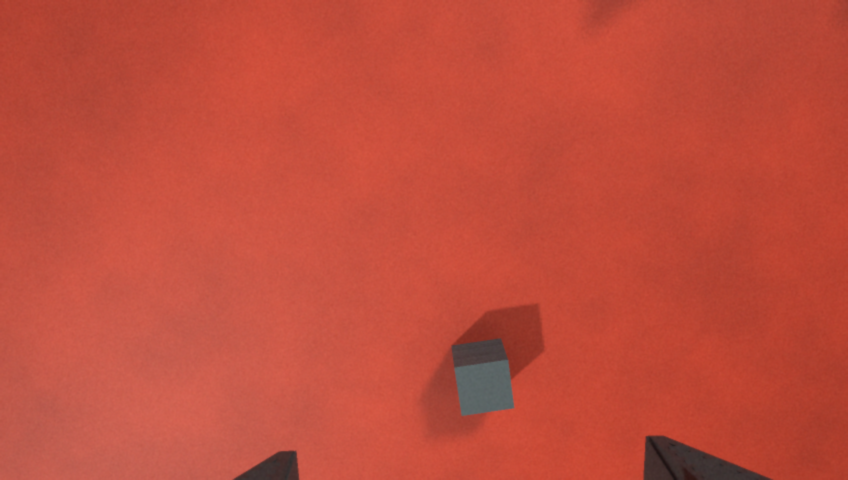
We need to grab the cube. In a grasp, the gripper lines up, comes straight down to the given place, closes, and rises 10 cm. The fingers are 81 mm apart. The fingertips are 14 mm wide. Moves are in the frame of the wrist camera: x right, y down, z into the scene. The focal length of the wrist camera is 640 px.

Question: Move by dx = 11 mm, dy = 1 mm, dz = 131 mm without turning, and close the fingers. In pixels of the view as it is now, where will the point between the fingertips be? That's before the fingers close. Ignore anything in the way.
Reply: (474, 366)

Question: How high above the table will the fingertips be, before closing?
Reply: 8 mm

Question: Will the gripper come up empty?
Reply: No.
